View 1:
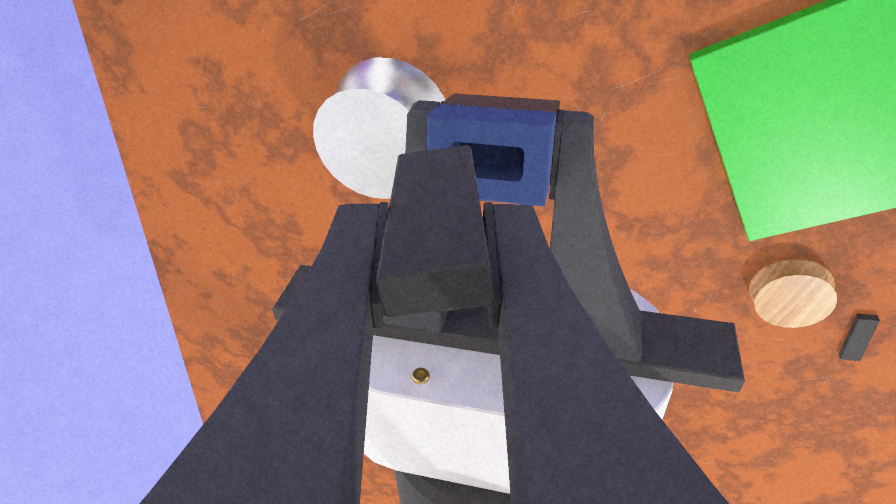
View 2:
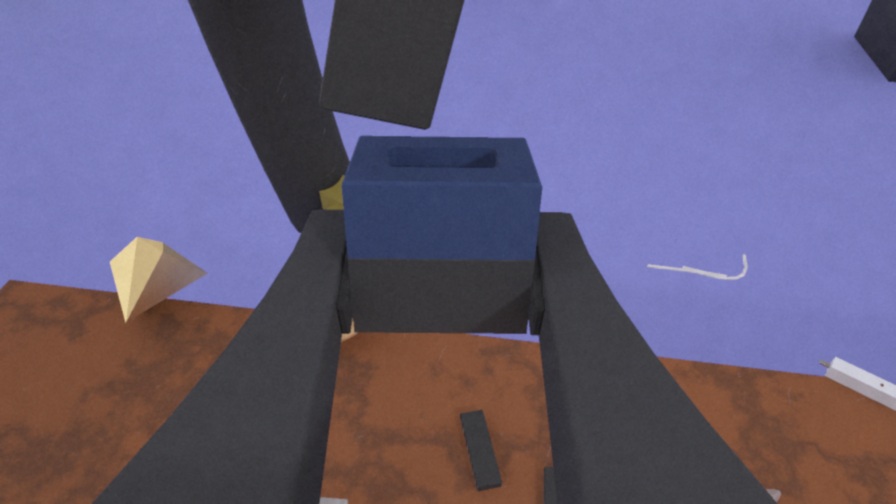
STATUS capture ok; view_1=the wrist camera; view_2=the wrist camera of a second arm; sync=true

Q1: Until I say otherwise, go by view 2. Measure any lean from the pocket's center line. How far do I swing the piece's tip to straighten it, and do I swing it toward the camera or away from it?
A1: 3°, toward the camera
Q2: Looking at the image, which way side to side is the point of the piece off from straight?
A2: Left
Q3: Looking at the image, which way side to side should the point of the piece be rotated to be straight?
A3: Right
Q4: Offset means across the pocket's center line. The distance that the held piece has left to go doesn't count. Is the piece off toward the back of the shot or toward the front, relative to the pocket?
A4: Toward the back
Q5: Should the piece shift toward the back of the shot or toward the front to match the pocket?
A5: Toward the front
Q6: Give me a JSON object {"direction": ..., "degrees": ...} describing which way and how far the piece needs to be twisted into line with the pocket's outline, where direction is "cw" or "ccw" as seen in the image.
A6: {"direction": "cw", "degrees": 8}
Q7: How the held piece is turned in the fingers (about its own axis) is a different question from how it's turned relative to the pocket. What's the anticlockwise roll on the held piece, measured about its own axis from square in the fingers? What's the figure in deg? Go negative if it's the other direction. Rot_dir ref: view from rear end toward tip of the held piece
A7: 8
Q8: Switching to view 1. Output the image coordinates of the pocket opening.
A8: [486, 161]
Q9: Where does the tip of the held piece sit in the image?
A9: [436, 164]
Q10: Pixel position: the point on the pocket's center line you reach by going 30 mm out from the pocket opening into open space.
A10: [453, 216]
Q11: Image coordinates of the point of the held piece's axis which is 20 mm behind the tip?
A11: [436, 205]
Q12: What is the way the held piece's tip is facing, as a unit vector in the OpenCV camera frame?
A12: [-0.02, -0.48, 0.88]
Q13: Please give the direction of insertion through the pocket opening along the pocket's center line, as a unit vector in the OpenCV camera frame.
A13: [0.23, -0.43, 0.87]
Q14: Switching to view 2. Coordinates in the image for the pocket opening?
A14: [442, 157]
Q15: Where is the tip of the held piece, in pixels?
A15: [374, 111]
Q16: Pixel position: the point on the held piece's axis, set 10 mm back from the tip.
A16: [391, 35]
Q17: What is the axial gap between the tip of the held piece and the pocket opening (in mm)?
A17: 6.1
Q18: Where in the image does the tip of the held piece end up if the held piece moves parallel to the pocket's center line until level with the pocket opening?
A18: [377, 155]
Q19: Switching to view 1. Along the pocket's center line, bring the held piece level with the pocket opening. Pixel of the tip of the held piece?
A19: [443, 155]
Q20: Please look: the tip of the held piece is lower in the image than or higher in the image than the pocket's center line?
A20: Higher
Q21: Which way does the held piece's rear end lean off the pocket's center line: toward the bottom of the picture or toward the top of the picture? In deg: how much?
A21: 3° down
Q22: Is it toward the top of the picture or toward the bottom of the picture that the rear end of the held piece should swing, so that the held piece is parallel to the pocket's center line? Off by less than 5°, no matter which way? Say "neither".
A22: neither
